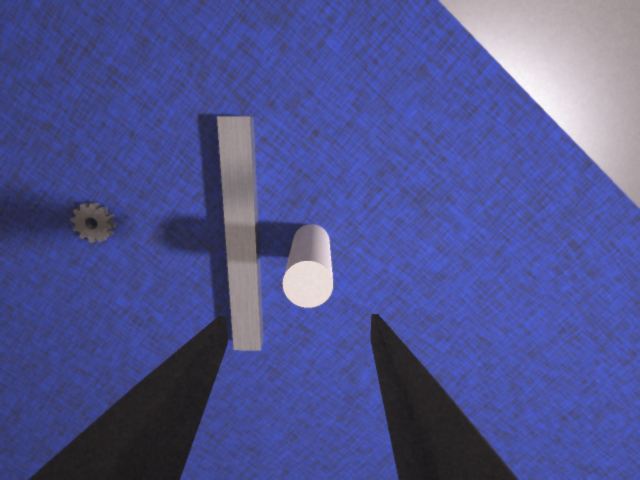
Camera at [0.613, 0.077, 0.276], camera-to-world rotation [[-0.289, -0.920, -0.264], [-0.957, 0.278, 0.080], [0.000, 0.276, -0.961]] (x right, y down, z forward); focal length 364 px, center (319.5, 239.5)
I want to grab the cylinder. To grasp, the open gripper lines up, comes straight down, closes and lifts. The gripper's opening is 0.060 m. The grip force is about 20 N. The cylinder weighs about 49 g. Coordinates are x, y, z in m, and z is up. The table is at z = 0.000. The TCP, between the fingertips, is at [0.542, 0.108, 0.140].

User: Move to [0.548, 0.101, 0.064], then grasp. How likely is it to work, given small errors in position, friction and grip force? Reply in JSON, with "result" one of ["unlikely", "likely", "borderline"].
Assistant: {"result": "borderline"}
